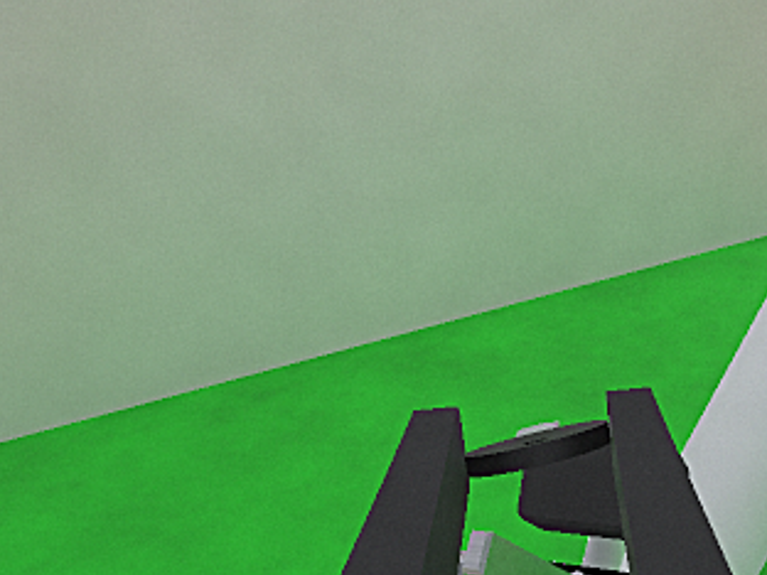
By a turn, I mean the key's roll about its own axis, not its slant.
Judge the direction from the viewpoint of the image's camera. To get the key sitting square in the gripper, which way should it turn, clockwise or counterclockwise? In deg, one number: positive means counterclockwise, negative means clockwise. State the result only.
-7.6

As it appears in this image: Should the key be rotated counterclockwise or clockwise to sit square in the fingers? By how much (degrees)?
clockwise, 7.6 degrees
